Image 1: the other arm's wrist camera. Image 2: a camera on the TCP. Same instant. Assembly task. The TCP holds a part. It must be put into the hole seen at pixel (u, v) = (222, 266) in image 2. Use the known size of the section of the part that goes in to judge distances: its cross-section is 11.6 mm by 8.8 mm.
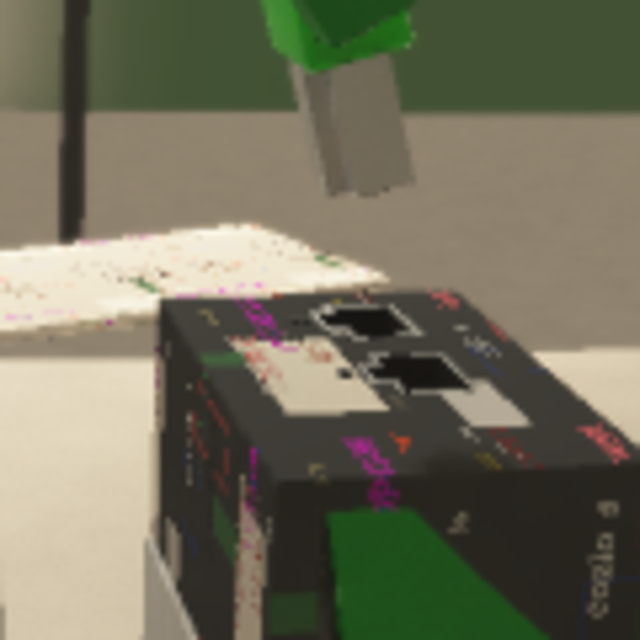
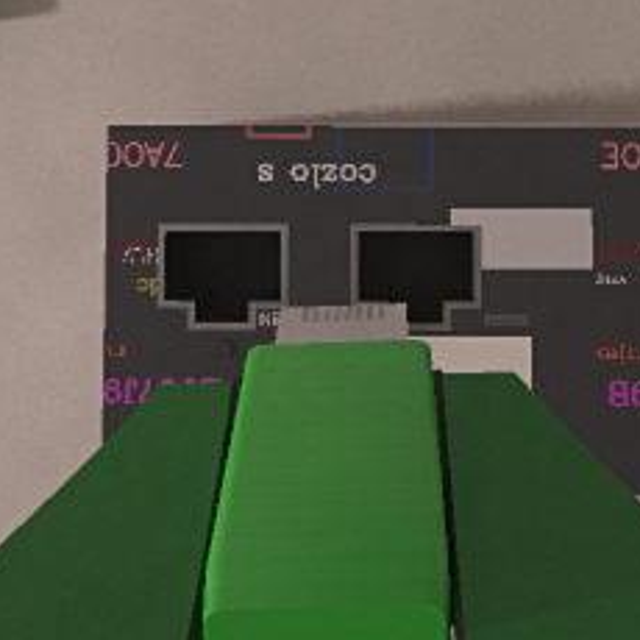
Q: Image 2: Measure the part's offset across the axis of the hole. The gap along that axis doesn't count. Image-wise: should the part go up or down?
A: Up
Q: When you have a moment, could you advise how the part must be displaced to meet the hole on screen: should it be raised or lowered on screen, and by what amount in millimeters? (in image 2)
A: Raised, 5 mm
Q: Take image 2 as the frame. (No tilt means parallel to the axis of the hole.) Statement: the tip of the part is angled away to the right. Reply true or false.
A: false
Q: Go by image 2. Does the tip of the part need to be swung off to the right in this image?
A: Yes.
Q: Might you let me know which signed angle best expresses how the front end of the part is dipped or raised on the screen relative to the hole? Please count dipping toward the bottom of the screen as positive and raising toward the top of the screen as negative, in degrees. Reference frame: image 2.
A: -15°
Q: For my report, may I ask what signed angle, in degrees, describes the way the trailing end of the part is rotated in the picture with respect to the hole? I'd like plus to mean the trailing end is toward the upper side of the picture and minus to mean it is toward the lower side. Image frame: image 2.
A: -15°
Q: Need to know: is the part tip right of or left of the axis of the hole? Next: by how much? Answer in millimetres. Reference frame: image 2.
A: right, 14 mm
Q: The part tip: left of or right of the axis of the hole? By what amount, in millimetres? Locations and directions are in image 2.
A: right, 14 mm
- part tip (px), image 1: [370, 179]
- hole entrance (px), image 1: [371, 320]
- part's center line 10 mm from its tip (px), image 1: [351, 91]
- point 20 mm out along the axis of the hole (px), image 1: [380, 154]
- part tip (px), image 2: [344, 338]
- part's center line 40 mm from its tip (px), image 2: [334, 555]
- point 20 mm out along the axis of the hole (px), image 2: [197, 281]
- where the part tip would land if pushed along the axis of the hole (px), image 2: [354, 316]
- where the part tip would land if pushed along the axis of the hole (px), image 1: [360, 356]
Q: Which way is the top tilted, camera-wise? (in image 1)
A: Toward the camera.
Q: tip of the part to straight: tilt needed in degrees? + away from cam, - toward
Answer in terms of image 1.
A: -6°
